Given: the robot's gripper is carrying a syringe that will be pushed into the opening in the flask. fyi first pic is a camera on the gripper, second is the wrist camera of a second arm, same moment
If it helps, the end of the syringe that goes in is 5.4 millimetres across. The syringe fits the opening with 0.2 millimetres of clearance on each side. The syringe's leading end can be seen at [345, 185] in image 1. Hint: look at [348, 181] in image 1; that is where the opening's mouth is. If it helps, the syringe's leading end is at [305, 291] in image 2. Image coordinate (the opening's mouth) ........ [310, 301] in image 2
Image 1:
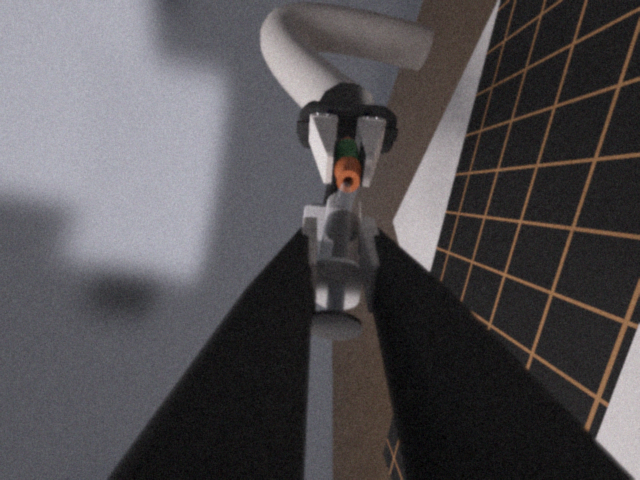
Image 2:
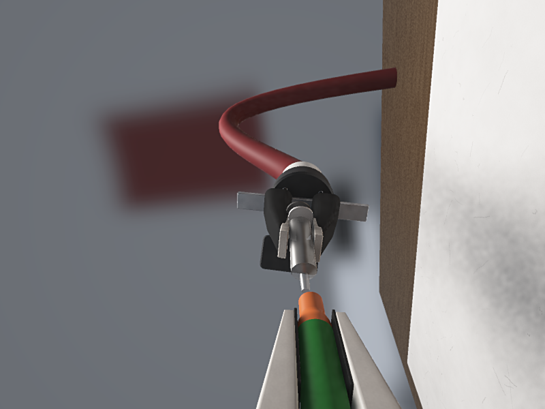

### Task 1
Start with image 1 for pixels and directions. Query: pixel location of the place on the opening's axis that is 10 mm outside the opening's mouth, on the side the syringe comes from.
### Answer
[348, 188]
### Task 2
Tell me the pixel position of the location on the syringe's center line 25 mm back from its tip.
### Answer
[342, 222]
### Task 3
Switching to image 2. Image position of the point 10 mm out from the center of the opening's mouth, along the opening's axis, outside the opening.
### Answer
[309, 290]
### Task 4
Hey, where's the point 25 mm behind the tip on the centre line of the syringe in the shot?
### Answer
[302, 257]
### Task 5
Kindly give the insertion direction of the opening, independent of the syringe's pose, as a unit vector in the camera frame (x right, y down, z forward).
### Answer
[-0.05, 0.29, -0.96]
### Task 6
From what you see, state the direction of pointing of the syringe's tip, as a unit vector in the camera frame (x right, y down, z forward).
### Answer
[-0.02, 0.58, -0.81]
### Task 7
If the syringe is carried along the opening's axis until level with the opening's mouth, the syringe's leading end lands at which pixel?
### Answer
[307, 305]
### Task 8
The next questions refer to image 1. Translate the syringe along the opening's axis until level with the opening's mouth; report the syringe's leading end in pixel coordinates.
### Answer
[345, 178]
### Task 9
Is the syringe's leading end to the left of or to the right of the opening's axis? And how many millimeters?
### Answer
Left, 1.3 mm
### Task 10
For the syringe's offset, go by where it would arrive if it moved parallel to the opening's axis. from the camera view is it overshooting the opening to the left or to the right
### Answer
to the left
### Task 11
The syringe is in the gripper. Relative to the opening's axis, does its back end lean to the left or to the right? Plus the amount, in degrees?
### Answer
Left, 4°
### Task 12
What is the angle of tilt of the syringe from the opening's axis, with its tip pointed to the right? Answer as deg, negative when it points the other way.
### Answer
4
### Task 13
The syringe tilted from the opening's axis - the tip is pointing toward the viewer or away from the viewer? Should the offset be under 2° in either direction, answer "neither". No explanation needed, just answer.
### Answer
Toward
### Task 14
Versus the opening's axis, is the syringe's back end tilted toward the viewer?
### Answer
No
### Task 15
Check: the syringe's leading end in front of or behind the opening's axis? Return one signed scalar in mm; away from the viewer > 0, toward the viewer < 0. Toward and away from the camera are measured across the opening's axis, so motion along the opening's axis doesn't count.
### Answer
-2.1
